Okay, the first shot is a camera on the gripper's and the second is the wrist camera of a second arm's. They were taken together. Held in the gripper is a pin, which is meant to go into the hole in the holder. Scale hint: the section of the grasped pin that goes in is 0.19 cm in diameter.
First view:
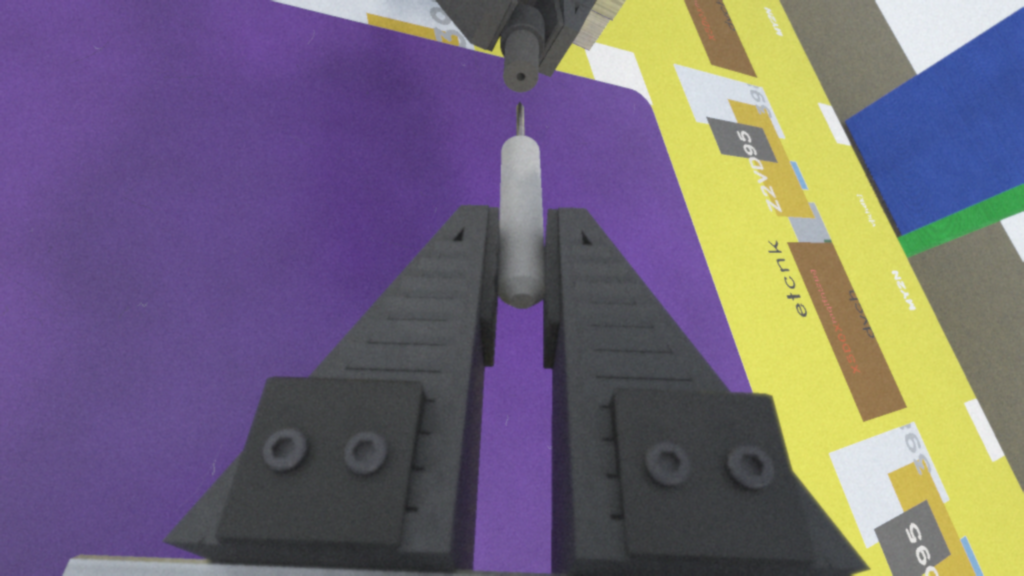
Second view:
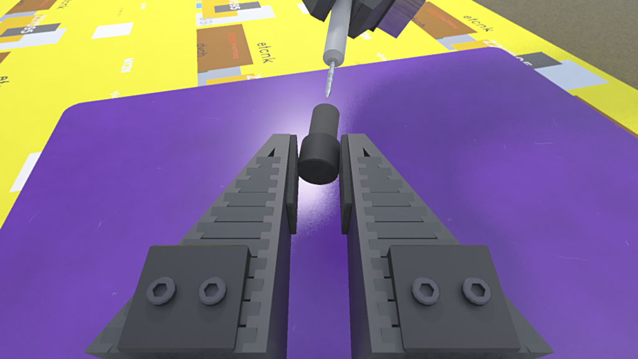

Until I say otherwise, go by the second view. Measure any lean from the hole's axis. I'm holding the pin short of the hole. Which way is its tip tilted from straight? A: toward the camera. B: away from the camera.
B
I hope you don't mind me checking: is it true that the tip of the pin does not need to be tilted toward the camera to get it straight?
No
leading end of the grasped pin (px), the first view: (519, 101)
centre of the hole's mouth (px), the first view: (520, 76)
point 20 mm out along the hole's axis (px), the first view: (518, 128)
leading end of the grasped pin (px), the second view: (327, 98)
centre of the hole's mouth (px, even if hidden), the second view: (326, 113)
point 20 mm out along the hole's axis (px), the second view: (331, 75)
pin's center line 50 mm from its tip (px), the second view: (341, 10)
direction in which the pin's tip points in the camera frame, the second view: [-0.13, 0.85, -0.52]
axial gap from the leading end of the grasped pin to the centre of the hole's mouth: 8.7 mm
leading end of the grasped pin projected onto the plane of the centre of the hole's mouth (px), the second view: (324, 116)
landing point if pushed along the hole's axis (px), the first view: (520, 80)
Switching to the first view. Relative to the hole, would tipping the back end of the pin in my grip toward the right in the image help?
No
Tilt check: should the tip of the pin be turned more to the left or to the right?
right
